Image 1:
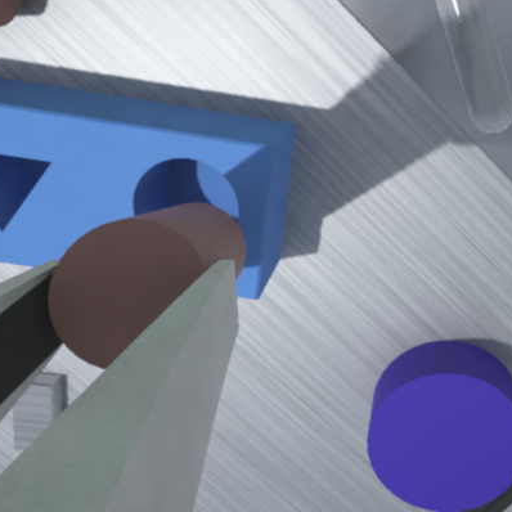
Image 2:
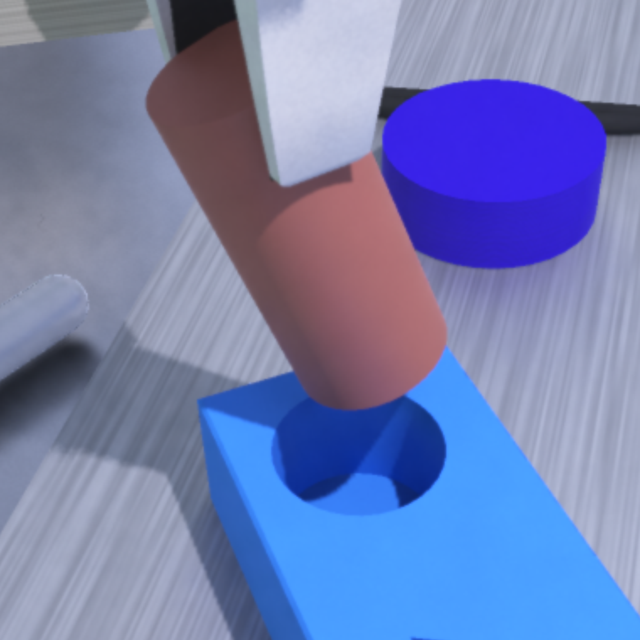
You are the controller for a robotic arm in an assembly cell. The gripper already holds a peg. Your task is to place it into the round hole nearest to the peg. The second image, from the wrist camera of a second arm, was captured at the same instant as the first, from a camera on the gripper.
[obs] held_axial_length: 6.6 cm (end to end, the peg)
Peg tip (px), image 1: [194, 252]
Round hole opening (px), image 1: [185, 208]
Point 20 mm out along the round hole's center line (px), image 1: [159, 233]
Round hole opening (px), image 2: [358, 447]
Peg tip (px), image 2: [371, 350]
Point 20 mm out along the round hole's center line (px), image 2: [357, 373]
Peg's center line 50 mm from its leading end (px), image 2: [269, 144]
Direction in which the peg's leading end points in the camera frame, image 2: [0.41, 0.68, 0.61]
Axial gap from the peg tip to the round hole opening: 15 mm
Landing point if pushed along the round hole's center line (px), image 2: [371, 407]
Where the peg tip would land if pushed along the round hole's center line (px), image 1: [211, 232]

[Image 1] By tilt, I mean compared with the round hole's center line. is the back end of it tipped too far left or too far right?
right

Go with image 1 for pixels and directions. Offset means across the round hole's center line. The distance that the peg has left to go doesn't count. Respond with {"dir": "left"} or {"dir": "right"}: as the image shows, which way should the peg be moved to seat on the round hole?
{"dir": "left"}

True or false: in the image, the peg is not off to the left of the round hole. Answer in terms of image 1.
True

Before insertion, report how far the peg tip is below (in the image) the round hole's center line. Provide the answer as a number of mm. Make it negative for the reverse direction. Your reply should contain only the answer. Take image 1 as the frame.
8

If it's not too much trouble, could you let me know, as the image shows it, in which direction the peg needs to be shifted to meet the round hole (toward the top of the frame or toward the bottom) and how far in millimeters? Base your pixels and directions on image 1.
Toward the top of the frame, 8 mm

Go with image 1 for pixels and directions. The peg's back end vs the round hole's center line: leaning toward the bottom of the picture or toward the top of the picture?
Up

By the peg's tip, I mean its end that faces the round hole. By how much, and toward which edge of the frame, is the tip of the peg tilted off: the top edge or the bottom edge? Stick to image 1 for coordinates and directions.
16.7° toward the bottom edge
